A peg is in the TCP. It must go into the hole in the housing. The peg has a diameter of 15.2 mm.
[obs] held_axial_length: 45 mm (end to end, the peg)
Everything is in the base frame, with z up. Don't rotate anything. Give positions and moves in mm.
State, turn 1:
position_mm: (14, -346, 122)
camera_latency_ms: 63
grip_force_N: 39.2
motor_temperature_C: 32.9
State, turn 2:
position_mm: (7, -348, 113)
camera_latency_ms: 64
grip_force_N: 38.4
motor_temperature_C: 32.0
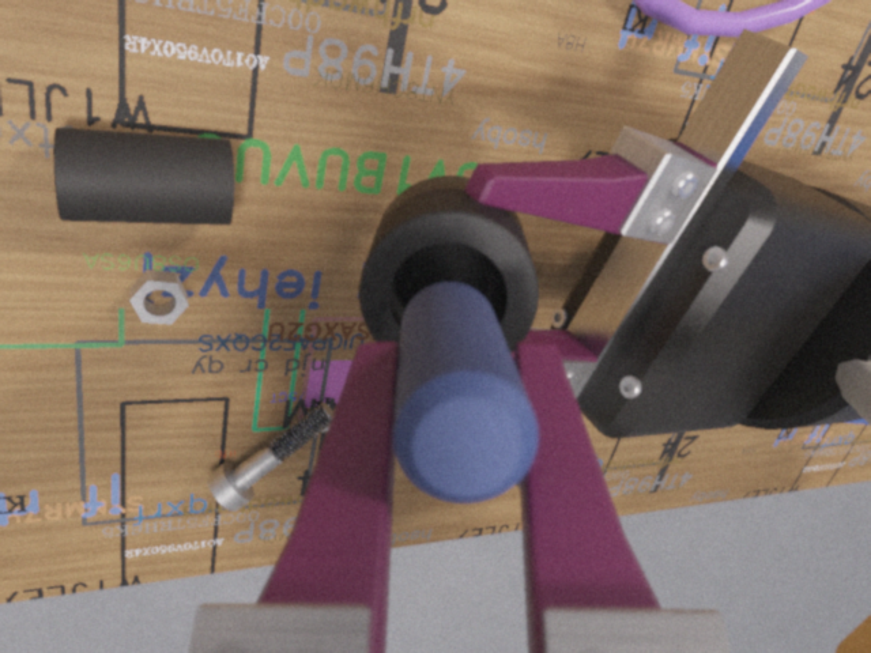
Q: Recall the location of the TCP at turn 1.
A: (14, -346, 122)

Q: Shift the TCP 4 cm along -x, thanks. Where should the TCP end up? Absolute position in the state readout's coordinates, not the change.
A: (-33, -348, 113)
